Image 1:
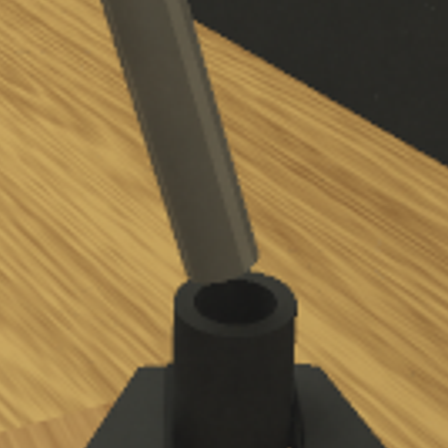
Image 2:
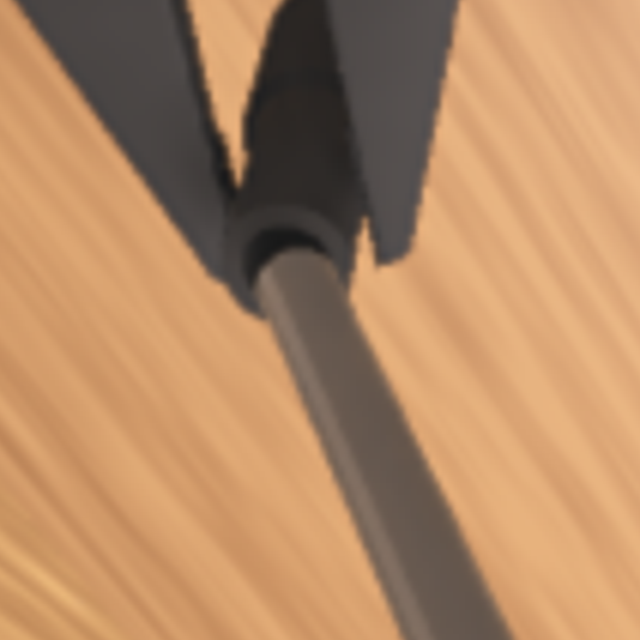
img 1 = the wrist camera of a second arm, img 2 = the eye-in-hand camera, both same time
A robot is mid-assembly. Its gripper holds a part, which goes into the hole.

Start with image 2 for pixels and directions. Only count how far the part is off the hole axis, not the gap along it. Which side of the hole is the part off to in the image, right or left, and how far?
Right, 1 mm

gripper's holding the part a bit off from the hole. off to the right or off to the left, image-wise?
to the right
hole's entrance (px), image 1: [235, 301]
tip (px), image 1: [222, 263]
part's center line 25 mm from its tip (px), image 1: [156, 42]
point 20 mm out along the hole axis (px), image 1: [241, 131]
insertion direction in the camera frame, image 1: [-0.04, 0.89, 0.46]
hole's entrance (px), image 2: [286, 267]
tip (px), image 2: [297, 287]
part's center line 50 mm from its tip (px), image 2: [422, 561]
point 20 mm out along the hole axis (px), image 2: [266, 361]
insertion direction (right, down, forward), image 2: [-0.05, -0.57, 0.82]
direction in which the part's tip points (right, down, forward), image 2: [-0.33, -0.57, 0.75]
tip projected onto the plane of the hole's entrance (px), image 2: [302, 267]
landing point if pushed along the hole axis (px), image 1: [221, 300]

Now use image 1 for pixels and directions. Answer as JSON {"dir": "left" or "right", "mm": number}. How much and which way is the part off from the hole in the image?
{"dir": "left", "mm": 2}

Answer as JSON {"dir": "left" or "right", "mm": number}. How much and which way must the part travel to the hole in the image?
{"dir": "right", "mm": 2}
